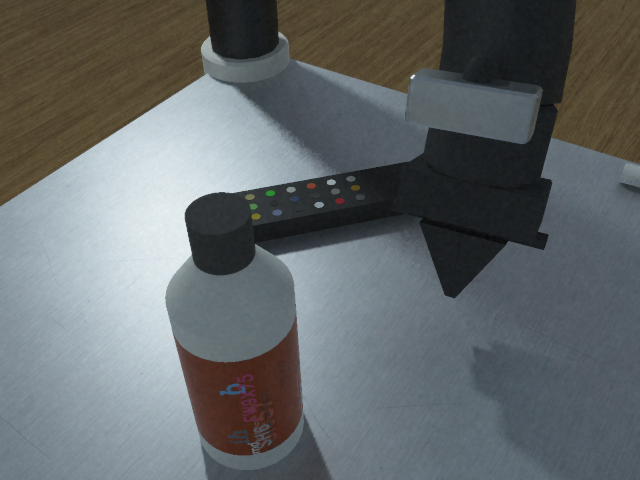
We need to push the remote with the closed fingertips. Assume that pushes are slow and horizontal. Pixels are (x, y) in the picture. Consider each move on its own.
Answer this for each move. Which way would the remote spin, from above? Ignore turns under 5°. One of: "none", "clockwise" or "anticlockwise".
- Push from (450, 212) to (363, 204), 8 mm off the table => anticlockwise
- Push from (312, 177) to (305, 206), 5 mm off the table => anticlockwise
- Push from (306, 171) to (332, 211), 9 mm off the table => anticlockwise
